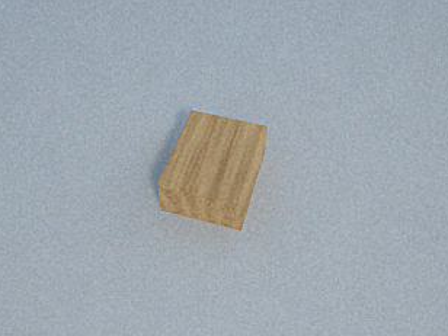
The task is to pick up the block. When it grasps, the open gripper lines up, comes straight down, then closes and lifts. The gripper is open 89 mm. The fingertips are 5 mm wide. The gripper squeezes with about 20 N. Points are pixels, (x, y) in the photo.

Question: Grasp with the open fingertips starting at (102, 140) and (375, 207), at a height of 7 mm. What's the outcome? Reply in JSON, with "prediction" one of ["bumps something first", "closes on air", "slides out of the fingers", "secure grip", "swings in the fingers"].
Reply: {"prediction": "secure grip"}
